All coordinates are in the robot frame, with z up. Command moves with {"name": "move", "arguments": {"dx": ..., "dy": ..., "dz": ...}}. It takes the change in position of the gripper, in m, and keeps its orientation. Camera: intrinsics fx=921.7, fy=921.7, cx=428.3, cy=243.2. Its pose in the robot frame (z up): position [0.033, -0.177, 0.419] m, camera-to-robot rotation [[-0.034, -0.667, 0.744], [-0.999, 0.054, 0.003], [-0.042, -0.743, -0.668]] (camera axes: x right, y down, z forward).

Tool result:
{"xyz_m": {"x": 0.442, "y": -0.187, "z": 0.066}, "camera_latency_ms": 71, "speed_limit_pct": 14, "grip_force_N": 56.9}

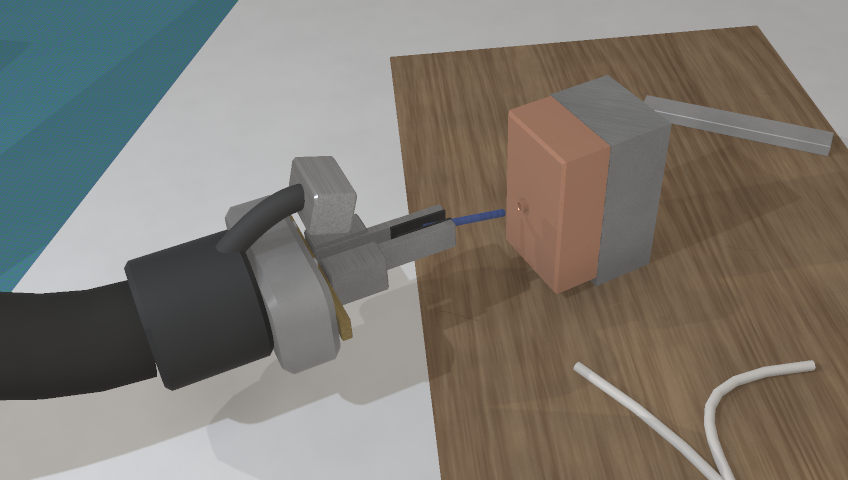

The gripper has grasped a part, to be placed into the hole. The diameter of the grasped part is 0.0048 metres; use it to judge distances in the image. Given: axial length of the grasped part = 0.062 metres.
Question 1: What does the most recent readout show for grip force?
56.9 N
